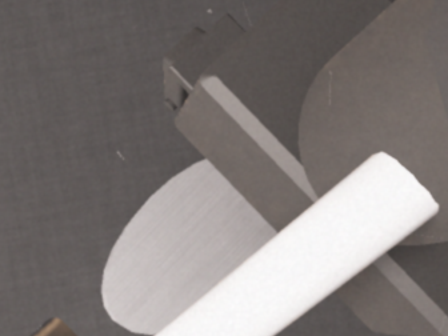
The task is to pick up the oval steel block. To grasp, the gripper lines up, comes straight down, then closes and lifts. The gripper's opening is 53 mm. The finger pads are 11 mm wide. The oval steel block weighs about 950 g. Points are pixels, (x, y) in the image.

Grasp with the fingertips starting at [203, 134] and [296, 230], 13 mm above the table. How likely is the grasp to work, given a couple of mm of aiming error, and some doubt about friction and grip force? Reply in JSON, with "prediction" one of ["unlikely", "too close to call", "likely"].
{"prediction": "unlikely"}
